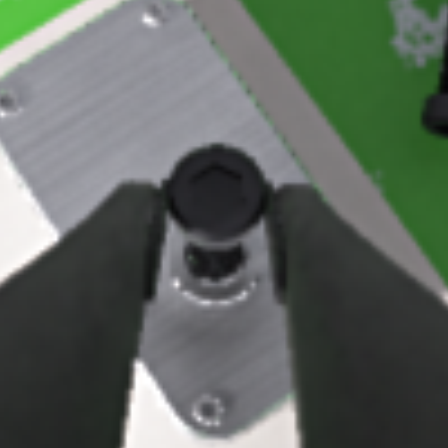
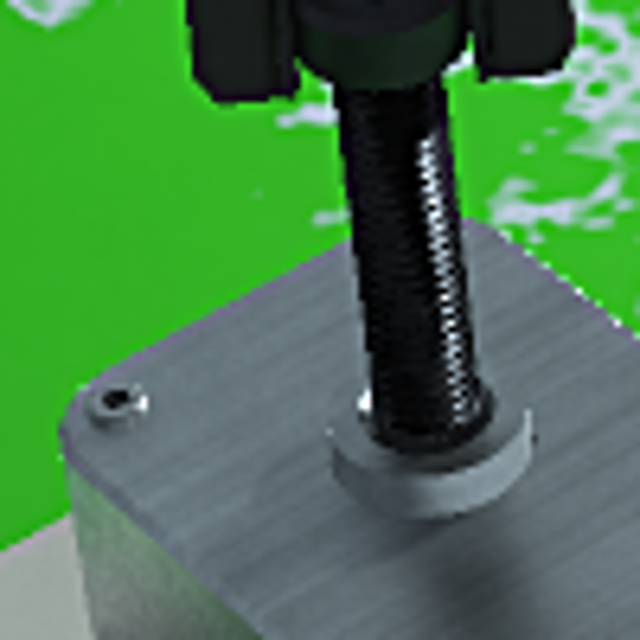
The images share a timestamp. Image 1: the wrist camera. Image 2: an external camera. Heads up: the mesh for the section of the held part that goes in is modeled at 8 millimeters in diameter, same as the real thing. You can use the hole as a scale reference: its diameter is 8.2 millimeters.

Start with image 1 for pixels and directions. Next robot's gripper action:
It's lined up and straight, so slide it straight in.
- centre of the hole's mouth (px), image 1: (215, 254)
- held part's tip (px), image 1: (215, 254)
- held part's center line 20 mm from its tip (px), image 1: (216, 225)
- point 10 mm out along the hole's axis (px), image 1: (216, 240)
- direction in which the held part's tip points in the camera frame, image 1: [0.03, 0.34, 0.94]
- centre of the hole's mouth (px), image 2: (427, 410)
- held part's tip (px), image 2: (427, 408)
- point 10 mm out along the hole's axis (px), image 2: (414, 303)
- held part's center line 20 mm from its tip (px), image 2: (401, 192)
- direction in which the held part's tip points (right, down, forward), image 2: [0.06, 0.81, 0.58]
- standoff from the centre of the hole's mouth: 0 mm
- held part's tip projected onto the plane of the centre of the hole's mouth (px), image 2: (427, 410)
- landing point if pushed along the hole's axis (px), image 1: (215, 254)
